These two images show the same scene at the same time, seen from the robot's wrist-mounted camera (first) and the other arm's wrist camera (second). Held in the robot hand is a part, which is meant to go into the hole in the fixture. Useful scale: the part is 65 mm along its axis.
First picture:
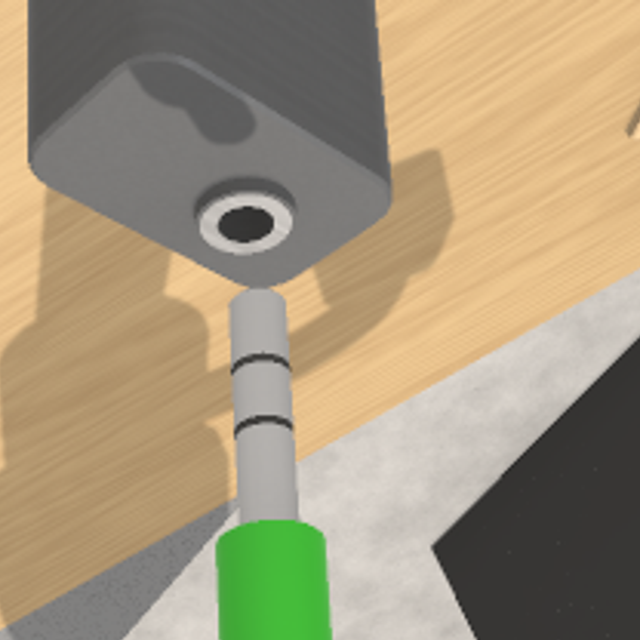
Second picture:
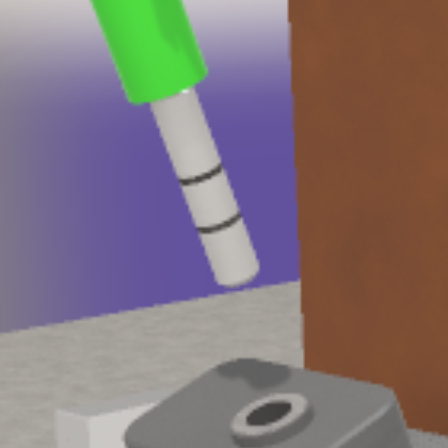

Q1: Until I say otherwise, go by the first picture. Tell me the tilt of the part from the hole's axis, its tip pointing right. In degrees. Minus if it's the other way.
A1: 0.0

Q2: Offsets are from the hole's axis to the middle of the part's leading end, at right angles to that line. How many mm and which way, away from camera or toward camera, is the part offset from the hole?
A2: 9.2 mm toward the camera.

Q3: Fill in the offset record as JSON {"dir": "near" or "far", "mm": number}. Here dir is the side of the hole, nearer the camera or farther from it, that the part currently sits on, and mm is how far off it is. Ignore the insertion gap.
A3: {"dir": "near", "mm": 9.2}

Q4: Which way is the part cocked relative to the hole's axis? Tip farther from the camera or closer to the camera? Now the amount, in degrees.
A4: 0.3° closer

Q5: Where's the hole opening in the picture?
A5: (245, 224)

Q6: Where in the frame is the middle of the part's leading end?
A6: (256, 298)

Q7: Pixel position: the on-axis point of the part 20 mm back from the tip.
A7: (265, 459)

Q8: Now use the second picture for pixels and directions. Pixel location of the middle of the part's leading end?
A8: (240, 279)

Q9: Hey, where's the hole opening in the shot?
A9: (268, 413)

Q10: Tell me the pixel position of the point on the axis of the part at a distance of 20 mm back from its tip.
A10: (192, 151)

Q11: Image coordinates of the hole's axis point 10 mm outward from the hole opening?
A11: (245, 351)

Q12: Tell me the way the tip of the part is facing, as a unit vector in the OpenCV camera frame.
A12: [0.34, 0.88, 0.34]

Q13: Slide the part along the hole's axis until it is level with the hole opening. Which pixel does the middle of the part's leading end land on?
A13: (278, 382)

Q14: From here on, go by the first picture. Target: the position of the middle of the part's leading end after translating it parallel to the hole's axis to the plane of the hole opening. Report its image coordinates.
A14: (249, 172)
